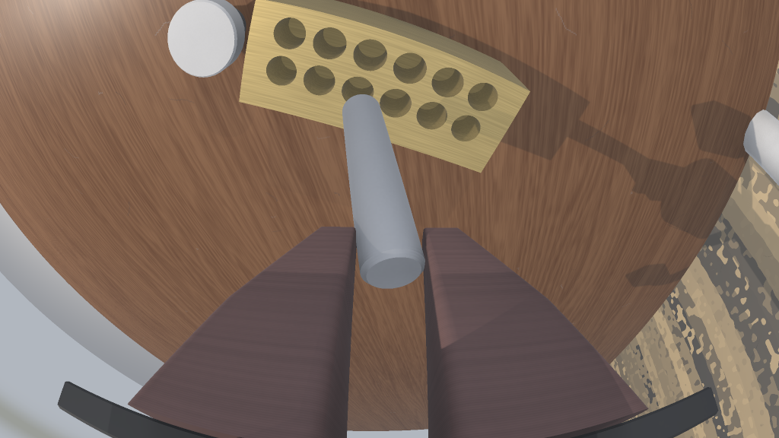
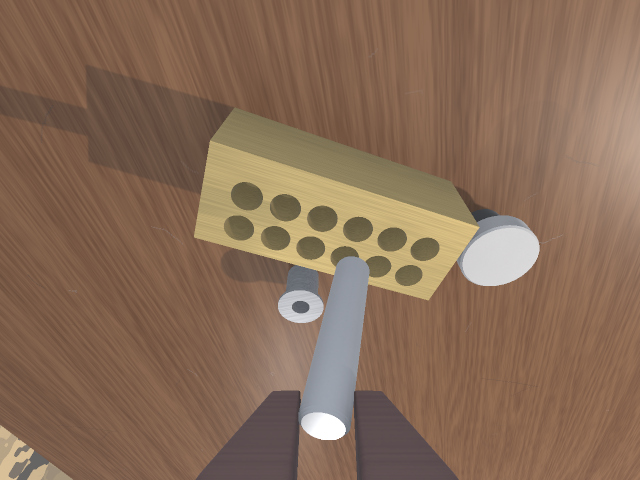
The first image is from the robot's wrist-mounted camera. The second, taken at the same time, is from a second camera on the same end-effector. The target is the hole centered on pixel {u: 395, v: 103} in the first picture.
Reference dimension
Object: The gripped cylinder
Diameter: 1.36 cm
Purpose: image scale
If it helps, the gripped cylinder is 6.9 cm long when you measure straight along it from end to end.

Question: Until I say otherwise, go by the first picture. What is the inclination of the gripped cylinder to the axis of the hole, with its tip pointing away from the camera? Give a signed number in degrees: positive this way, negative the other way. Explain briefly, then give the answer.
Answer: If it were straight, the gripped cylinder would be seen about 25° from end-on
It's seen about 28° from end-on
Its rear end leans 28 - 25 = 3° away from the camera, so its tip points toward the camera
So: -3

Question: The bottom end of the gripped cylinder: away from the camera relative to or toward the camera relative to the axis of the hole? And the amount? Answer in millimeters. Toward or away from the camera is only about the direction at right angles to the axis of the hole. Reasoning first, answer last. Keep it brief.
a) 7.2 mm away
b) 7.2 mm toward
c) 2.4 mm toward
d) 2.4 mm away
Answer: The first picture: tip at (361, 109), hole at (395, 103)
The second picture: tip at (352, 268), hole at (322, 219)
Let g be the gap along the axis, d the offset away from the first picture's camera, and s the offset to the right in the first picture
s ≈ -13.2 mm
In the first picture it looks 1.9 mm out along the axis: 0.39 g + 0.91 d + 0.11 s = 1.9
In the second picture it looks 20.0 mm out along the axis: 0.52 g - 0.85 d - 0.05 s = 20.0
Solving: g = 25.4 mm, d = -7.2 mm
So: b

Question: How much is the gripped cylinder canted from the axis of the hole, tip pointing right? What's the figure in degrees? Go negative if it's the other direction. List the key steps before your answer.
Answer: Tip at (361, 109)
50 mm back along its center line: (380, 208)
If it were straight, that would be at (344, 199)
The difference has a component of 36.5 px right
At about 4.25 px/mm, that's 36.5 / 4.25 = 8.6 mm
Its rear end leans asin(8.6 / 50) = 10° that way, so its tip points left
So: -10

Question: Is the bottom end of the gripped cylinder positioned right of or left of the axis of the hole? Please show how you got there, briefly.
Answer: Tip at (361, 109), hole at (395, 103)
Gap along the axis ≈ 25.4 mm
Pushed straight in, it lands at (366, 86)
Its miss has a component of 31.0 px left
Scale that way ≈ 2.34 px/mm
Offset = 31.0 / 2.34 = 13.2 mm
So: left

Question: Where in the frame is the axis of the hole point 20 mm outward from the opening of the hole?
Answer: (396, 123)

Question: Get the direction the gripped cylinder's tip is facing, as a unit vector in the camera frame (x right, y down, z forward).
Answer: [-0.16, -0.72, 0.67]

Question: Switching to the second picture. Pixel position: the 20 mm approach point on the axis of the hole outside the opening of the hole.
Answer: (321, 244)

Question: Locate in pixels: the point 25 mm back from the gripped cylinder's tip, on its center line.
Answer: (345, 309)

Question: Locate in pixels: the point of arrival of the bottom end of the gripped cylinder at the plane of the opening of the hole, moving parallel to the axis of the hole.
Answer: (349, 234)
